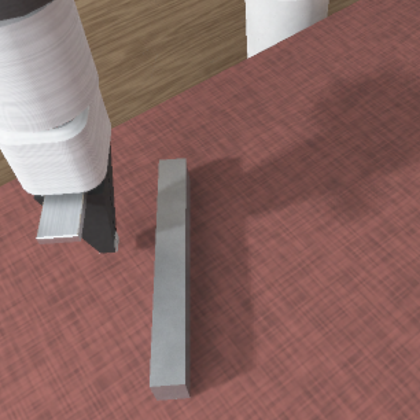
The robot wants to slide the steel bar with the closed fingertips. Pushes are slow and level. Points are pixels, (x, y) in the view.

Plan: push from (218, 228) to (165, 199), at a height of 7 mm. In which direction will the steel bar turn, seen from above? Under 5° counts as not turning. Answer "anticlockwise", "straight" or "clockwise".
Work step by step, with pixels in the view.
In the view, it goes mostly left.
The center of mass is at (172, 266). Projected to the push's height, it's at (174, 270).
The push's line passes above the center of mass.
Pushing left, above the center of mass, turns it counterclockwise.
Answer: anticlockwise
